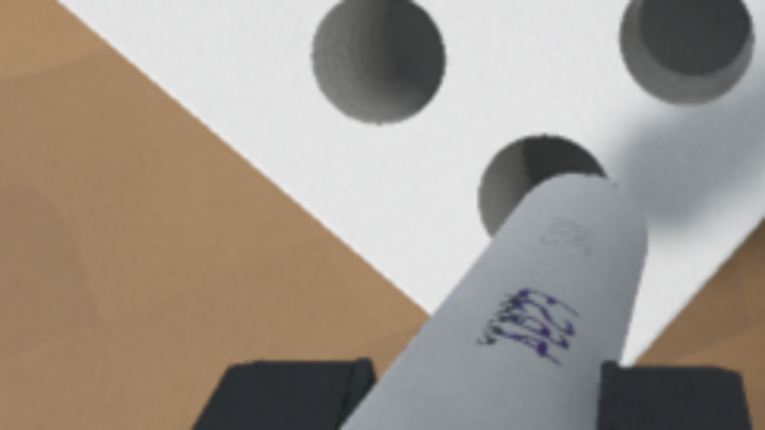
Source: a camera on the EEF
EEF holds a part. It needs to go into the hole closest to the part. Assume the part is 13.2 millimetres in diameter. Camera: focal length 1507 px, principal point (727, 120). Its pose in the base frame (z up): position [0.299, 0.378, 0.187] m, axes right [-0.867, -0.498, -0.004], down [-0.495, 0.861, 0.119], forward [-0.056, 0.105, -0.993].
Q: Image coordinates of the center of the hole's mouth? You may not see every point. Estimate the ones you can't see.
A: (544, 200)
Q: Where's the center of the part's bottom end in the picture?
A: (578, 242)
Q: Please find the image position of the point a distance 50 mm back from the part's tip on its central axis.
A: (501, 400)
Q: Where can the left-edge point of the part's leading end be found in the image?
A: (508, 242)
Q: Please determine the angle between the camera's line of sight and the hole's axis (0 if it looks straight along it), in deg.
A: 12.1 deg
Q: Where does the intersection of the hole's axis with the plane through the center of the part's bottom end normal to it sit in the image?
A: (533, 215)
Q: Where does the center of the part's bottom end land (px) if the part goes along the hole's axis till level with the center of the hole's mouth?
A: (586, 226)
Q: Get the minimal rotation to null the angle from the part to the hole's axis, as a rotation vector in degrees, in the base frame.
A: [0, 0, 0]
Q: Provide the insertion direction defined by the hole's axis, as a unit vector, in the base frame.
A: [0.00, 0.00, -1.00]
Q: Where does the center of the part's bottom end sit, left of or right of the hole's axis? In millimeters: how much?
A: Right, 4.2 mm
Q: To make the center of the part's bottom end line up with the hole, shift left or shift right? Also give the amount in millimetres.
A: Left, 4.2 mm
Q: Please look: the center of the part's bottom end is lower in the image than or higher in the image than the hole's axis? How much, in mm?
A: Lower, 2.6 mm
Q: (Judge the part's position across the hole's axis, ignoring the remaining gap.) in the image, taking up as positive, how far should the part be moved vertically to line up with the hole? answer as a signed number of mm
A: +2.6 mm
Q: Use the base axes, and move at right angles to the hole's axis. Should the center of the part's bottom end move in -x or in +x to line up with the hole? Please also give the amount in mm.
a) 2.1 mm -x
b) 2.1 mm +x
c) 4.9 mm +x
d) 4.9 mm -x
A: c
